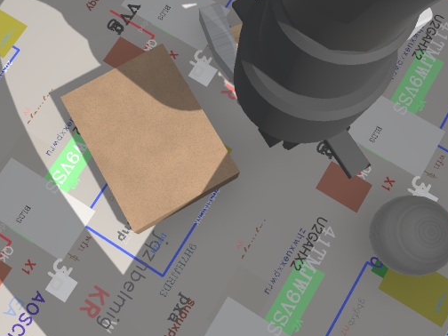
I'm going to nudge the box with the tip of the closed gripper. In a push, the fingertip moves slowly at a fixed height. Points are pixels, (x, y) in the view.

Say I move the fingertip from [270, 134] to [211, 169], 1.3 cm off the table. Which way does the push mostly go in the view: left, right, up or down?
left

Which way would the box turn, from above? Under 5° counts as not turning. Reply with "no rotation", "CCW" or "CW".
CW
